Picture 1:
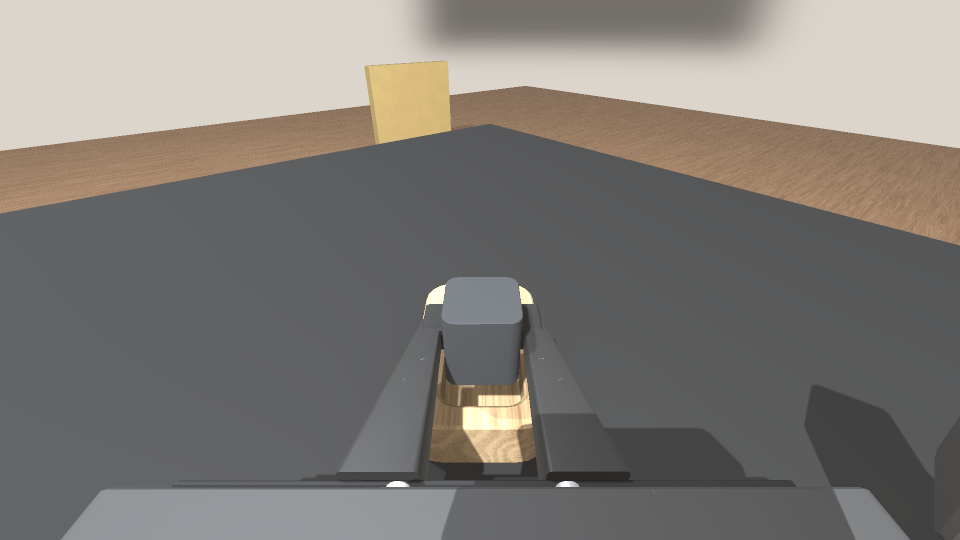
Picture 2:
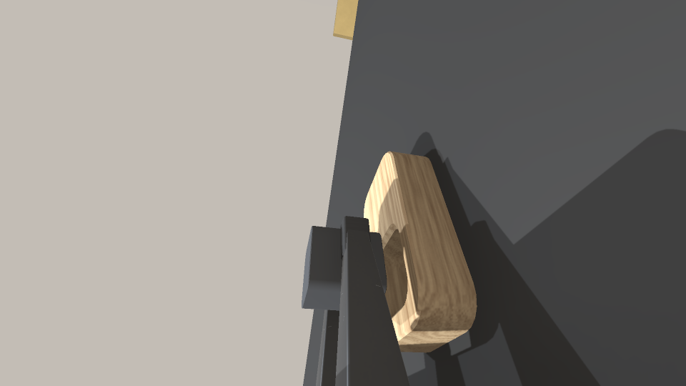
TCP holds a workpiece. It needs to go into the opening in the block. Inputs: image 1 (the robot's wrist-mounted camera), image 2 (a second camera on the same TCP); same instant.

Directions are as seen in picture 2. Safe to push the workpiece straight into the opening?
Yes. It's lined up and straight, so slide it straight in.

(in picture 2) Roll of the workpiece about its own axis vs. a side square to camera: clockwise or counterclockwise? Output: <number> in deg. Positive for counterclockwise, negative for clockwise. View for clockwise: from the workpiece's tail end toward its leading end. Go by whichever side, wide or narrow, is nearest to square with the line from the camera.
27
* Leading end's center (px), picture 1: [482, 358]
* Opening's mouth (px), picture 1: [482, 368]
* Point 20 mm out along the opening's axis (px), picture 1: [482, 327]
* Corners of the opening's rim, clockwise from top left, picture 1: [445, 341], [518, 340], [526, 402], [438, 402]
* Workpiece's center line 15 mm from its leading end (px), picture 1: [482, 326]
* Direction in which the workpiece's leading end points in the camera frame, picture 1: [0.00, 0.84, 0.54]
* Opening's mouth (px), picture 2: [387, 273]
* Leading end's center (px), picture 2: [374, 272]
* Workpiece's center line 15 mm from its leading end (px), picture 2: [337, 269]
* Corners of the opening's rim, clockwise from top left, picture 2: [394, 221], [408, 295], [380, 323], [373, 258]
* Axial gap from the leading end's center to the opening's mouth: 6 mm
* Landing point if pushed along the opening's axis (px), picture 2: [387, 273]
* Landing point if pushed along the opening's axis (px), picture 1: [482, 368]

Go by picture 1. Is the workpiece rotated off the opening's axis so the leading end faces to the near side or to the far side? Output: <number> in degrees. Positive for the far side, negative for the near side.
0
